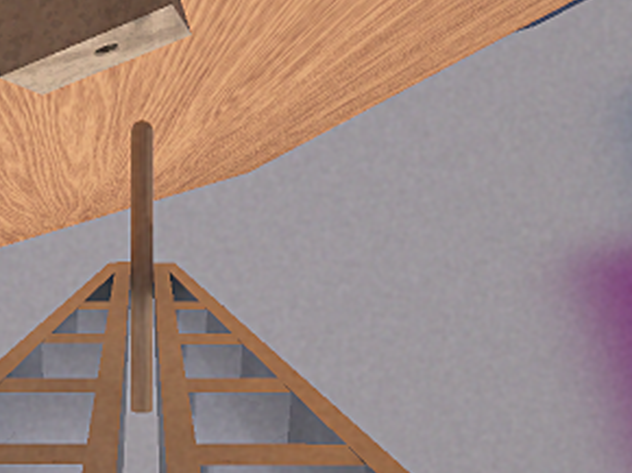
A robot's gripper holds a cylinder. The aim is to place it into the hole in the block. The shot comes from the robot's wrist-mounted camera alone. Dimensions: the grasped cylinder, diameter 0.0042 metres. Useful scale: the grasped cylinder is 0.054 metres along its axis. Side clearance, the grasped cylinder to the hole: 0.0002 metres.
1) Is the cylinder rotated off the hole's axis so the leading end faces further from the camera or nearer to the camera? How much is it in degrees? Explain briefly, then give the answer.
If it were straight, the cylinder would be seen about 78° from end-on
It's seen about 78° from end-on
Its back end leans 78 - 78 = 0°
=> 0°
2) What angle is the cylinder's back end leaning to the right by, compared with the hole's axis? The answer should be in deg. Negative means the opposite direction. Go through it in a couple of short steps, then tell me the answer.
Leading end at (142, 120)
50 mm back along its center line: (141, 389)
If it were straight, that would be at (222, 377)
The difference has a component of 80.2 px to the left
At about 5.4 px/mm, that's 80.2 / 5.4 = 14.9 mm
Its back end leans asin(14.9 / 50) = 17° that way, so its leading end points to the right
=> -17
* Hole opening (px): (107, 50)
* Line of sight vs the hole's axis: 71°
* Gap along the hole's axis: 14.7 mm
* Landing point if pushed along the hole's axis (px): (119, 46)
